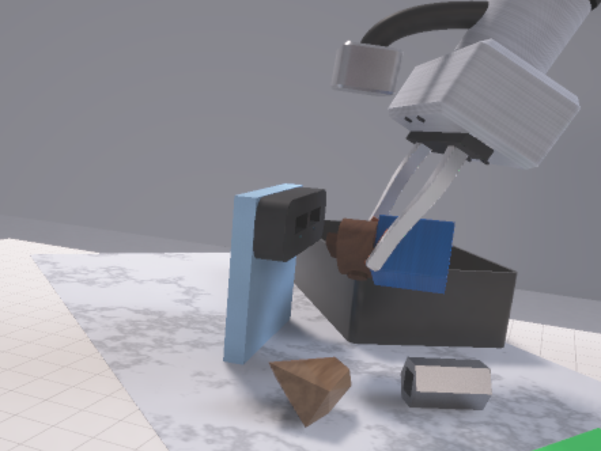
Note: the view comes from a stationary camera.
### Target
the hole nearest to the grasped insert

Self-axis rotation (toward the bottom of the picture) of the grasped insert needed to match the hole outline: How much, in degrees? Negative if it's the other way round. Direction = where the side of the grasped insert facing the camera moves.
+25
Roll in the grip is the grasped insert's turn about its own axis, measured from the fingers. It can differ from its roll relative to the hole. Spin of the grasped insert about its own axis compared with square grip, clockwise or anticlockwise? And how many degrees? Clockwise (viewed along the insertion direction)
25° clockwise
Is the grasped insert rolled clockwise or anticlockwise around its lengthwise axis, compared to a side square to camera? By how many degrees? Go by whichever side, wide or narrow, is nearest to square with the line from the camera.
16° clockwise
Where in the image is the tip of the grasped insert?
(329, 245)
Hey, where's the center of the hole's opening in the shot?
(301, 223)
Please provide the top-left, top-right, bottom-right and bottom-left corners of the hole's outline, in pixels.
(296, 217), (308, 212), (306, 228), (294, 234)
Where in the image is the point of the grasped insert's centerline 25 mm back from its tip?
(371, 250)
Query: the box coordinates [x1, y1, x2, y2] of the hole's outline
[294, 212, 308, 234]
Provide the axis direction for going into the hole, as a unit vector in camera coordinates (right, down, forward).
[-0.94, -0.14, 0.30]
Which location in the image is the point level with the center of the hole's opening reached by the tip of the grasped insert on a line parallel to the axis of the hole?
(297, 241)
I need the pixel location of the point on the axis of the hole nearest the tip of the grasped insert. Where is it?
(333, 226)
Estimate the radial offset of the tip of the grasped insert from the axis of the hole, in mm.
12.8
